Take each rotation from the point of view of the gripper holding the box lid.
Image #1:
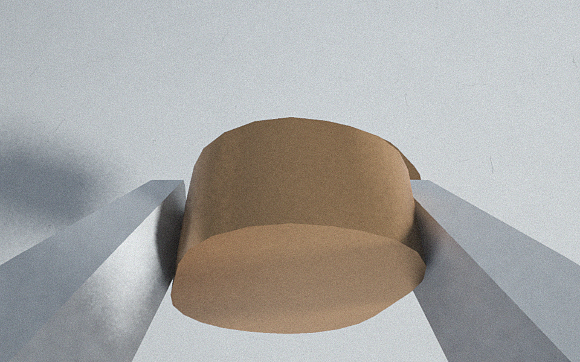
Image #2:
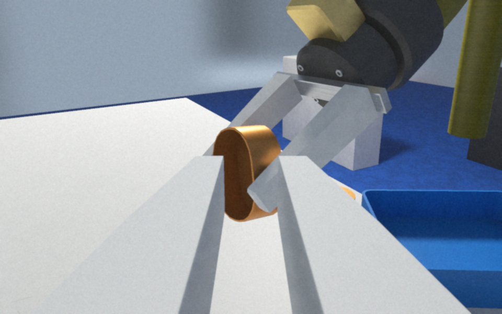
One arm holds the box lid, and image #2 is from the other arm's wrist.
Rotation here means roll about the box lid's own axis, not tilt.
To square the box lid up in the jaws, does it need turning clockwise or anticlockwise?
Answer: Anticlockwise
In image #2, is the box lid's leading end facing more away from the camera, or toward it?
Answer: Toward
